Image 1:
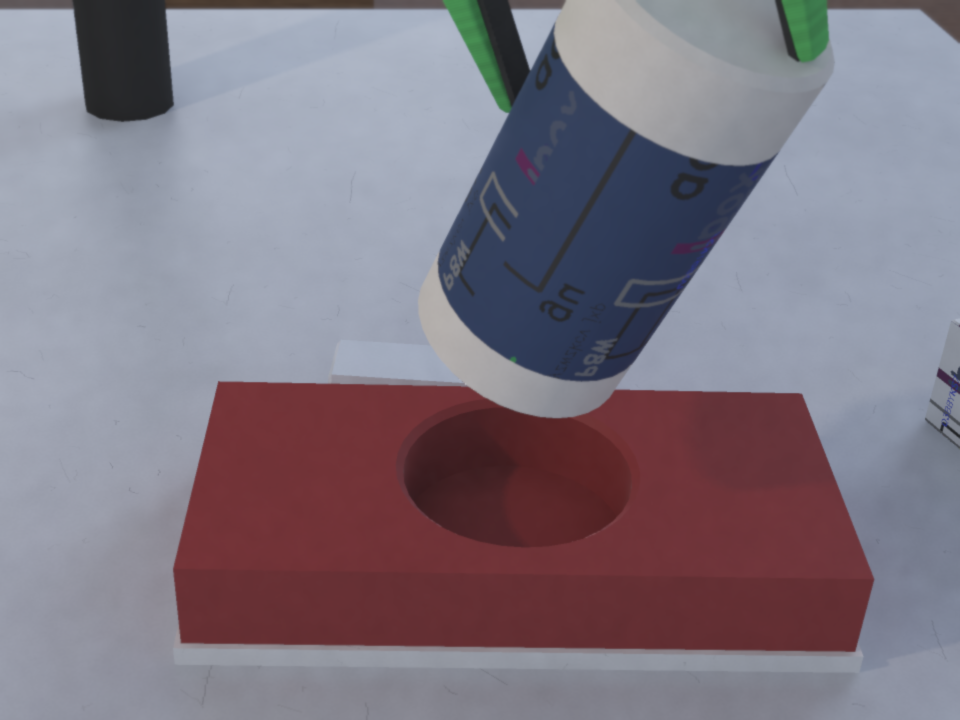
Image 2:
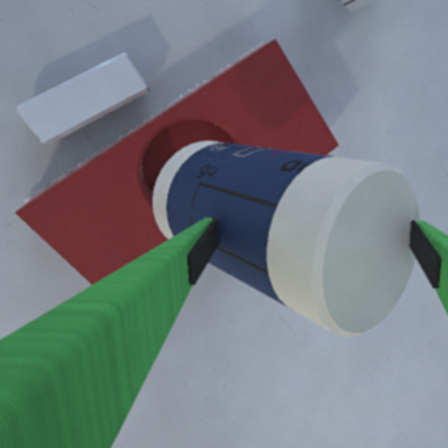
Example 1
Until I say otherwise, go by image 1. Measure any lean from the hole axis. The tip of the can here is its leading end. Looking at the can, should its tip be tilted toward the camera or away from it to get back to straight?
toward
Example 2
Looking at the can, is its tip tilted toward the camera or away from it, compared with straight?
away
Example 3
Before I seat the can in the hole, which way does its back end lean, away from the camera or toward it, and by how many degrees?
Toward the camera, by 10.8 degrees.
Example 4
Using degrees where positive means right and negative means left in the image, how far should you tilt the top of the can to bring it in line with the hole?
-20.4°
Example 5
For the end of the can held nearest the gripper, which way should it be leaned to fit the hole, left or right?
left
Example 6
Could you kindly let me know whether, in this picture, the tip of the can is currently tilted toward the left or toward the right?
The tip is tilted toward the left.
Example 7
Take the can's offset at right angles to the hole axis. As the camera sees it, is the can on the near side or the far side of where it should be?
the near side
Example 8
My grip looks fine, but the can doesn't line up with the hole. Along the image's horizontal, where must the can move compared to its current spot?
To the right of it.
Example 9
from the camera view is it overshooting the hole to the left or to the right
to the left
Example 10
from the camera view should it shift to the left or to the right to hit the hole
to the right
